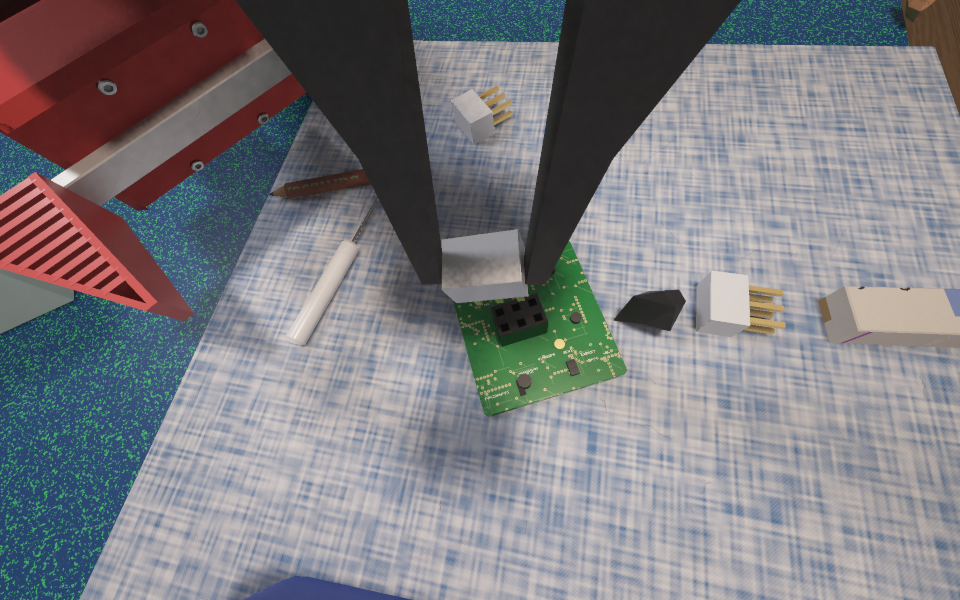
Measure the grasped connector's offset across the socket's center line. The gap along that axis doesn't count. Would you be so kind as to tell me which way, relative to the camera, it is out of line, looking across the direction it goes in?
Toward the camera
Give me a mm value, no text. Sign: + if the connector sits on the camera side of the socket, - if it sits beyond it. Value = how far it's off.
2
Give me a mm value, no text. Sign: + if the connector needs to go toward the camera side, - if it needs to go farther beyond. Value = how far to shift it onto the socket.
-2
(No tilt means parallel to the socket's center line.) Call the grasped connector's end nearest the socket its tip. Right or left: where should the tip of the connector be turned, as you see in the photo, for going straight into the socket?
left
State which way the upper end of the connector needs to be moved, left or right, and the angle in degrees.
Right, 8 degrees
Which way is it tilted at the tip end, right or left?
right
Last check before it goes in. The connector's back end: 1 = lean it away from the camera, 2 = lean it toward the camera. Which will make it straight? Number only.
1
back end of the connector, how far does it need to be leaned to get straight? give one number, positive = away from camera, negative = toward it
+6°
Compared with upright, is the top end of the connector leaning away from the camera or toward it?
toward
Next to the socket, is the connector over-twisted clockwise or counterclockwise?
clockwise
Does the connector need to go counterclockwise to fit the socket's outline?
Yes
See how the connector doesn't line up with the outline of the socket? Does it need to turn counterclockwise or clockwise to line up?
counterclockwise
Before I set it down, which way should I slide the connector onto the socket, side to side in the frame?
Right
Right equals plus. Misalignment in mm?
-7 mm
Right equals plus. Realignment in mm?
7 mm
